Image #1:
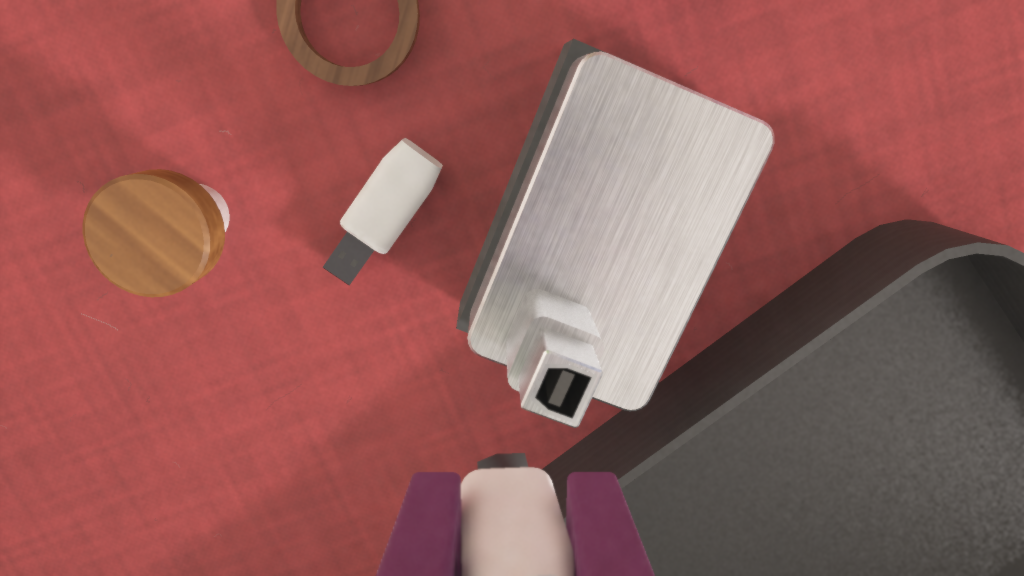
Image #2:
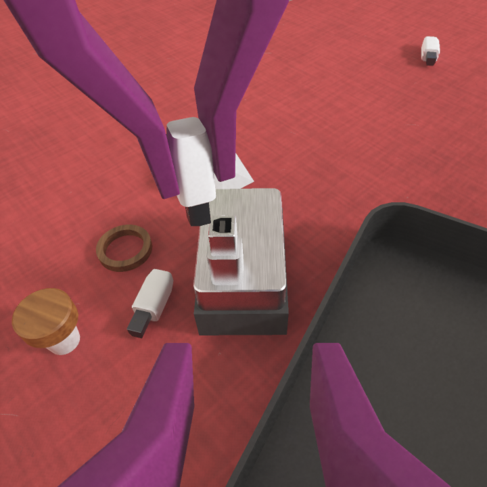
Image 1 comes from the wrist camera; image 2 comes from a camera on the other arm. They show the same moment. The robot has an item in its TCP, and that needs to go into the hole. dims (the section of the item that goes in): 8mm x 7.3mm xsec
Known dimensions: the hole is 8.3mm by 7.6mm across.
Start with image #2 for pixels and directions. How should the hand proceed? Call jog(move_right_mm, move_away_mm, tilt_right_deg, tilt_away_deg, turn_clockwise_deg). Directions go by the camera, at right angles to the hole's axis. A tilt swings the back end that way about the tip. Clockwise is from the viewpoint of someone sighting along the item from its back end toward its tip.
jog(8.8, 9.7, -2, -6, 22)
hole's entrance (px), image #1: (561, 390)
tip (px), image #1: (501, 477)
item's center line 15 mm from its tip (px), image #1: (508, 523)
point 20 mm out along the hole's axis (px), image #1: (574, 444)
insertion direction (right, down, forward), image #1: [-0.02, -0.27, 0.96]
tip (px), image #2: (198, 219)
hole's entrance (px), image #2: (222, 225)
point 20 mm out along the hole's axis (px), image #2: (218, 190)
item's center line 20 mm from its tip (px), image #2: (192, 174)
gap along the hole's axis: 16 mm
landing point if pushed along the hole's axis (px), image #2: (203, 246)
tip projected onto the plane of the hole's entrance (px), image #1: (500, 431)
